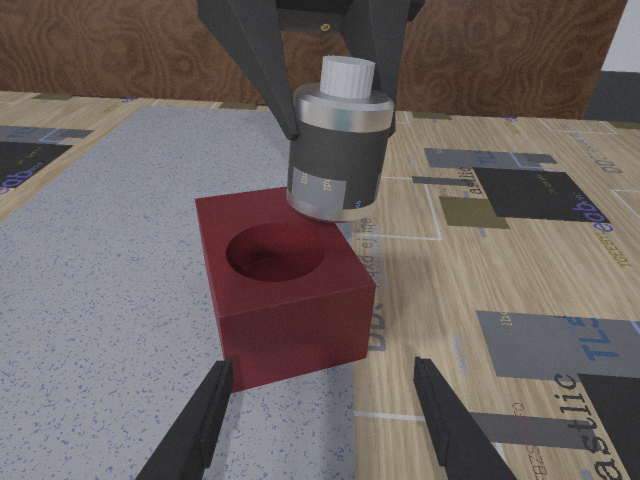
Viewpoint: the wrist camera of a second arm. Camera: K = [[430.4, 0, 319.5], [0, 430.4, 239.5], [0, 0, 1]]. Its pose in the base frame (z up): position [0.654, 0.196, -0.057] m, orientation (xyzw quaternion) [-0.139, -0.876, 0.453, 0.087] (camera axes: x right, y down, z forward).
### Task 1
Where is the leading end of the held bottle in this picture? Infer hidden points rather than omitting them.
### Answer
(330, 204)
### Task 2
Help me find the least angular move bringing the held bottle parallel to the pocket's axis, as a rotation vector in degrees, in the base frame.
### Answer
[-3, 6, 0]
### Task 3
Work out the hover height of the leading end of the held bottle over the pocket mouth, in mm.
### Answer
10.0 mm
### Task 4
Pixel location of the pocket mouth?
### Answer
(276, 249)
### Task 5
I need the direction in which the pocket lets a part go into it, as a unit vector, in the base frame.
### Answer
[0.00, 0.00, -1.00]
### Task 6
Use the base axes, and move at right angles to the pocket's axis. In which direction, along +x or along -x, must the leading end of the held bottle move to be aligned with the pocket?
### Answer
+x
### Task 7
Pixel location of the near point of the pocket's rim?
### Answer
(272, 281)
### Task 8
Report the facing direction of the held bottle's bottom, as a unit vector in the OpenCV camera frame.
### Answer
[-0.11, 0.86, 0.50]
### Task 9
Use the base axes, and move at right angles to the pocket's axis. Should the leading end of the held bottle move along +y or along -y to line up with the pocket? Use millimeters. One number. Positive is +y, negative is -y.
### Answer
+13.7
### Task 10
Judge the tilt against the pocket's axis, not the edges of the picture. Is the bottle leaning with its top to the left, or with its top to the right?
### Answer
Top to the right
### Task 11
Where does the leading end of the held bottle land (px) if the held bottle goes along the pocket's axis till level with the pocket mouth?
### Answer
(329, 222)
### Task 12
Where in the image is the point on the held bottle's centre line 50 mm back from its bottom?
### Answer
(345, 90)
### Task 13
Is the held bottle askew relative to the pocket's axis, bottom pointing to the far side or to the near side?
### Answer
Near side
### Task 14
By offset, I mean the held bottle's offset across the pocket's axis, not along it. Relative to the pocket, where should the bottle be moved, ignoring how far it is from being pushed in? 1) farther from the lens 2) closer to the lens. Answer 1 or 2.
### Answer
2
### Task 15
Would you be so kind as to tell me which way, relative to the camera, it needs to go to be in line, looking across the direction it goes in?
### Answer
Toward the camera
